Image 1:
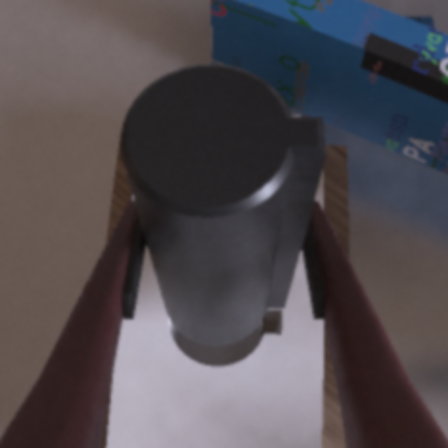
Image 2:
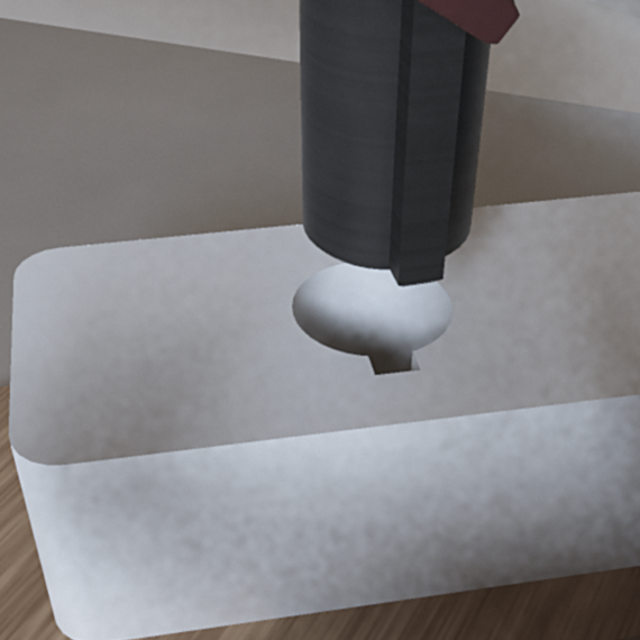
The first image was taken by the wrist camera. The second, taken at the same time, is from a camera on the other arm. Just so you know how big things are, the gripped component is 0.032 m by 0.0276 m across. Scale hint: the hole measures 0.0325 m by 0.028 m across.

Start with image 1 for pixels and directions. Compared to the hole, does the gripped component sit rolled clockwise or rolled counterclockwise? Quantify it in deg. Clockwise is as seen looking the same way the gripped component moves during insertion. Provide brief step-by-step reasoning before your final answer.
Across its lower end, its midline runs from (160, 296) to (271, 296)
Matched to the hole, that would run from (160, 293) to (271, 299)
So it's rolled about 3° counterclockwise
Answer: Counterclockwise, 3°

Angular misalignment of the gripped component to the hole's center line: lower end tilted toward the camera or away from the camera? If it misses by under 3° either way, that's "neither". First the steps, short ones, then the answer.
Lower end at (215, 296)
50 mm back along its center line: (212, 225)
If it were straight, that would be at (213, 222)
The difference has a component of 3.2 px toward the camera
At about 4.55 px/mm, that's 3.2 / 4.55 = 0.7 mm
Its tail end leans asin(0.7 / 50) = 1° that way, so its lower end points away from the camera
Answer: neither

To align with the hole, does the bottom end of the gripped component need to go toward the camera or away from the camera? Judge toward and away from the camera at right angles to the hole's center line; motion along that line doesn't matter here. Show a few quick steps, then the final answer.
Image 1: lower end at (215, 296), hole at (217, 318)
Image 2: lower end at (386, 226), hole at (372, 306)
Let g be the gap along the axis, d the offset away from image 1's camera, and s the offset to the right in image 1
s ≈ -0.3 mm
In image 1 it looks 5.9 mm out along the axis: 0.27 g + 0.96 d = 5.9
In image 2 it looks 13.1 mm out along the axis: 0.81 g + 0.2 d - 0.55 s = 13.1
Solving: g = 15.5 mm, d = 1.8 mm
Answer: Toward
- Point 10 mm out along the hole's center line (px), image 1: (217, 309)
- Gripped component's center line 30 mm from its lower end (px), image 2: (394, 49)
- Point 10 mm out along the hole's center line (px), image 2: (374, 257)
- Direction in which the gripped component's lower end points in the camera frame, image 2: [0.02, 0.73, 0.68]
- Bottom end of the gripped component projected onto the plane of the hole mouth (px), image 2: (381, 303)
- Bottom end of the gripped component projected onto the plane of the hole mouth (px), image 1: (216, 313)

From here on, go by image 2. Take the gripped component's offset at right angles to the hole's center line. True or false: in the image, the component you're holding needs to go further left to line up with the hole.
True
